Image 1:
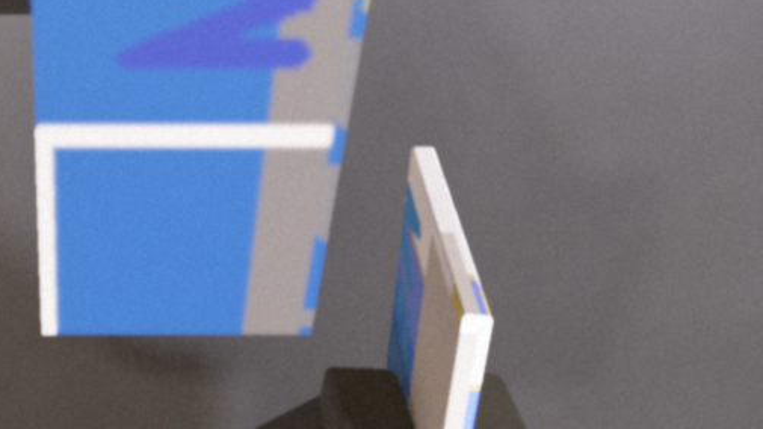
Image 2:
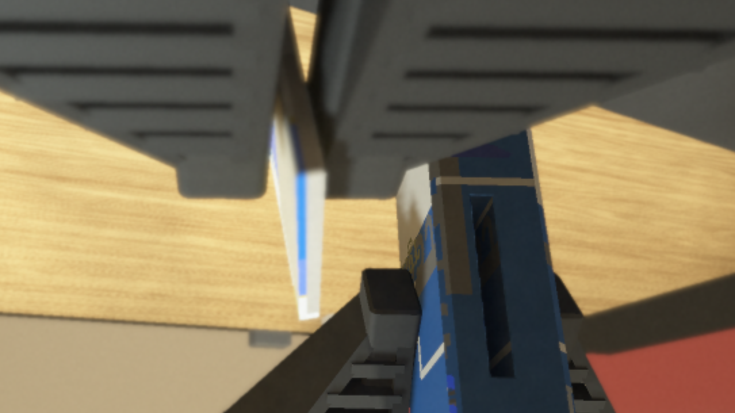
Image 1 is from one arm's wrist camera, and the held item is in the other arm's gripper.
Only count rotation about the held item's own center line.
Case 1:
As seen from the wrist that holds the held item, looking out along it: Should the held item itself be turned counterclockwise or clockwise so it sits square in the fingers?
Clockwise
